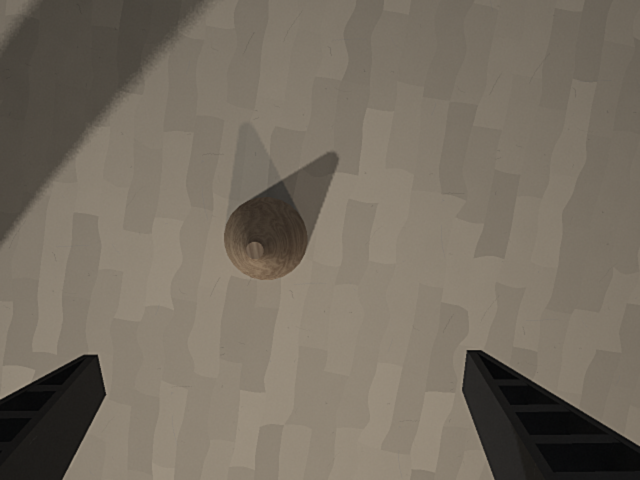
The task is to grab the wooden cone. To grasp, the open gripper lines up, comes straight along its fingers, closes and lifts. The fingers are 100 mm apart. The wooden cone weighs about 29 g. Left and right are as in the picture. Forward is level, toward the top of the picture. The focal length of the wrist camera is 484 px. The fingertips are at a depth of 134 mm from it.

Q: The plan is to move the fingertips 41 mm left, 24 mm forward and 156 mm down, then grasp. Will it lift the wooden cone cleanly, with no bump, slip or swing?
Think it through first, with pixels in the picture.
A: Open fingertips: (147, 232) and (316, 230)
Their height above the table: 22 mm
Way in: clear.
The fingers overlap it by 34 mm from their tips.
Width at the pads: 35 mm
Once gripped, the pads press on it about 20° from head-on.
Weight: about 29 g
Center of mass: (262, 241)
The pads can hold that.
Answer: Yes
